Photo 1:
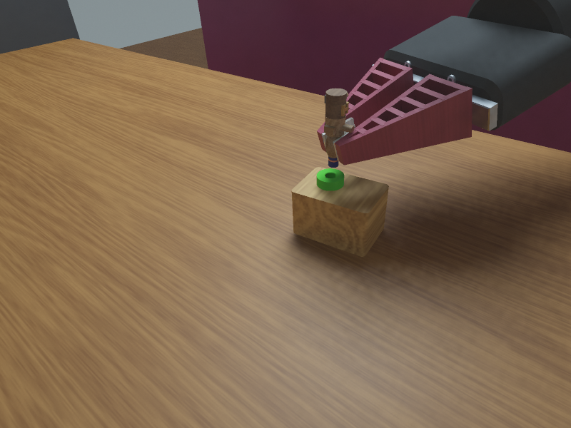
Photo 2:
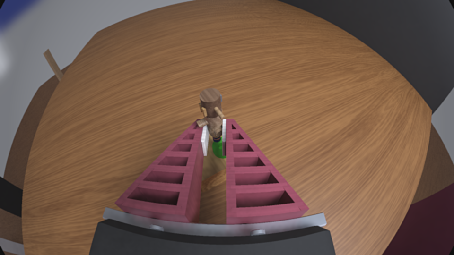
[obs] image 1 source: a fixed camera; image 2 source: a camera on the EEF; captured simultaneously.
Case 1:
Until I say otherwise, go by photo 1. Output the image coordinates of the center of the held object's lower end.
(333, 165)
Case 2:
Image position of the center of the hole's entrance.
(330, 175)
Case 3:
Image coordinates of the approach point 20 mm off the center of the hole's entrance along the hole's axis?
(331, 144)
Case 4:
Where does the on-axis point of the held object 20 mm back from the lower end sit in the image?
(334, 132)
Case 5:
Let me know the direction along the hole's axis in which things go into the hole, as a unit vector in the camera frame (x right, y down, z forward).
[0.04, 0.81, 0.59]
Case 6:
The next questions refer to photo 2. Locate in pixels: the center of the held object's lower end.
(217, 139)
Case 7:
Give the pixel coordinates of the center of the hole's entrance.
(222, 145)
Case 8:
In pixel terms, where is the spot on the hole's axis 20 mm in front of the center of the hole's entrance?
(221, 130)
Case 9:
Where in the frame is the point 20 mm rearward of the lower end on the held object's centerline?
(214, 121)
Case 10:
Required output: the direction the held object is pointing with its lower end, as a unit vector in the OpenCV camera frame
[0.04, 0.58, 0.81]
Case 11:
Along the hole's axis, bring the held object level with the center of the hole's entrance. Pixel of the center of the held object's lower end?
(217, 144)
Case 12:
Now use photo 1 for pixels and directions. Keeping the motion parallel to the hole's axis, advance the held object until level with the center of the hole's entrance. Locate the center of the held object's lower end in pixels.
(333, 178)
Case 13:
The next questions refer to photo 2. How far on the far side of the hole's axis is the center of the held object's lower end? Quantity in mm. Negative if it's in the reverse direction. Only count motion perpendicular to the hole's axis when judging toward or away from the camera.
1
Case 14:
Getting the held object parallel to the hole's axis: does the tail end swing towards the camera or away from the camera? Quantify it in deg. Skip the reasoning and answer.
0°
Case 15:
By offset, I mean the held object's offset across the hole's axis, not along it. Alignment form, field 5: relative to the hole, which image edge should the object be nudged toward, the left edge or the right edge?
Right edge
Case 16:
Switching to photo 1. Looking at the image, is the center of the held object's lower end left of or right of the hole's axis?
Right
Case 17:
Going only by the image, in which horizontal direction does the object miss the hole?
Rightward
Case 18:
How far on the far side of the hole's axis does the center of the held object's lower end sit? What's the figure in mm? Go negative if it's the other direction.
-4
